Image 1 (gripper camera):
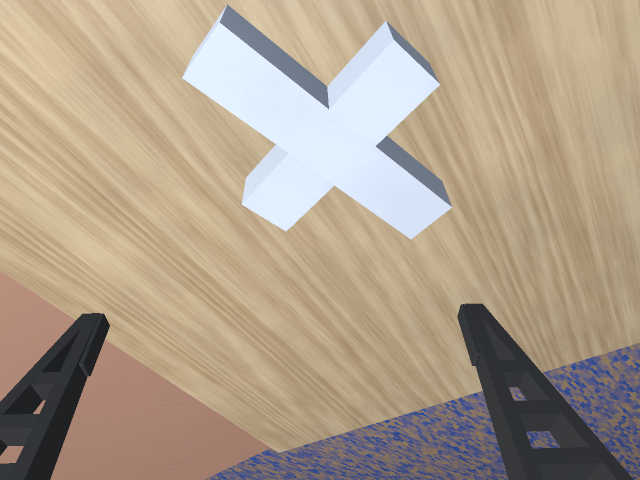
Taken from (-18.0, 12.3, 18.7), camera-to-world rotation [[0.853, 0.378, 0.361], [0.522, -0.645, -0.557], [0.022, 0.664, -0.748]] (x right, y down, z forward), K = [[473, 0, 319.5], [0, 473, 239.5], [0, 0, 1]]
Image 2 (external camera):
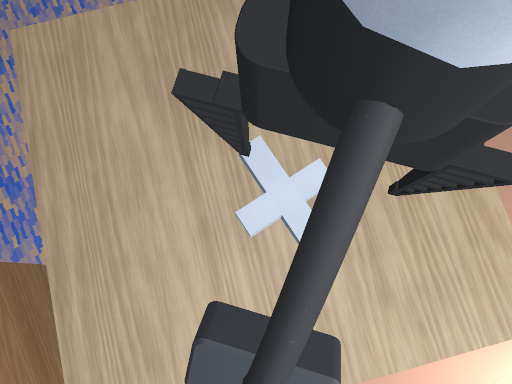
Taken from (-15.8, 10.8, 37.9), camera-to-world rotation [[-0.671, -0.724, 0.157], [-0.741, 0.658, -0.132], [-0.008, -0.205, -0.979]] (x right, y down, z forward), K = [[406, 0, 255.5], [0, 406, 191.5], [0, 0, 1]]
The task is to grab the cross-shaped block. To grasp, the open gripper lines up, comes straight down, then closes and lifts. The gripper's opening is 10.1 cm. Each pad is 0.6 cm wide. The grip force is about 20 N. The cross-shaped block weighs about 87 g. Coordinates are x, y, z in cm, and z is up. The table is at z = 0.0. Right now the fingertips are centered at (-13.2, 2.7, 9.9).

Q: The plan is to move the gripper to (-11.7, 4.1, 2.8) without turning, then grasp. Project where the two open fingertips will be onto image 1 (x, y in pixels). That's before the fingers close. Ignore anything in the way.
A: (210, 168) and (465, 162)

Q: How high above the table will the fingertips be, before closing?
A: 2.8 cm

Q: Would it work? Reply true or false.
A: false
